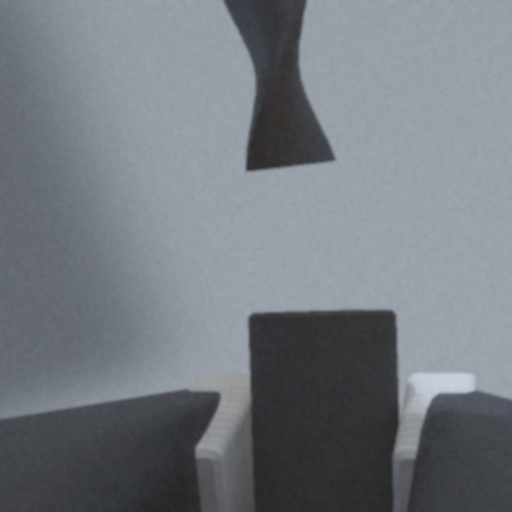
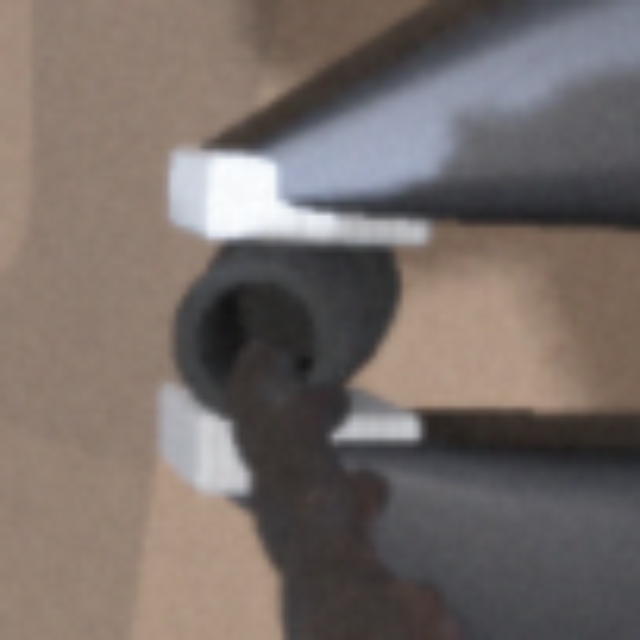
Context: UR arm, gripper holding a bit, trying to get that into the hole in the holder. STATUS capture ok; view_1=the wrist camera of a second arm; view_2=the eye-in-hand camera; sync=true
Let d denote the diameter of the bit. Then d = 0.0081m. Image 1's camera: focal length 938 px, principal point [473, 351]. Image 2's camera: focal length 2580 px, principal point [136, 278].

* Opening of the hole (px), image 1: [322, 311]
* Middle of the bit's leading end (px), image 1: [291, 166]
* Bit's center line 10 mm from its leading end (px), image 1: [272, 38]
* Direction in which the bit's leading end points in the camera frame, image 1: [0.11, 0.97, 0.23]
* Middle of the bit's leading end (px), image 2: [280, 390]
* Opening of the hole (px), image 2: [256, 342]
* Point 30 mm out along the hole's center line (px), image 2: [197, 402]
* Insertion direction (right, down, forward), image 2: [0.17, -0.10, 0.98]
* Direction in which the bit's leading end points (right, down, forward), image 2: [-0.03, -0.19, 0.98]
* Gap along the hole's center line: 11.8 mm
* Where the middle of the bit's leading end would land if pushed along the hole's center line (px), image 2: [299, 367]
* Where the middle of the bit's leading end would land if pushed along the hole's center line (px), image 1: [296, 311]

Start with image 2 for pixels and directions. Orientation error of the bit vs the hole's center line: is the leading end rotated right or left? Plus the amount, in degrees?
11° left

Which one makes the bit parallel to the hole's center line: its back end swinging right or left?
Left

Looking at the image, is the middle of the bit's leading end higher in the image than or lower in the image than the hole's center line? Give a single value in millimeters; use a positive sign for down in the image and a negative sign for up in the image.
1.8

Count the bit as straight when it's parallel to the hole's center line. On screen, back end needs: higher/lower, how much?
Higher, 5°

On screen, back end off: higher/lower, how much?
Lower, 5°

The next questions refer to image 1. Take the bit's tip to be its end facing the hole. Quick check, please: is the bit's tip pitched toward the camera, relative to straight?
No

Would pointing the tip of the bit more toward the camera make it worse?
No
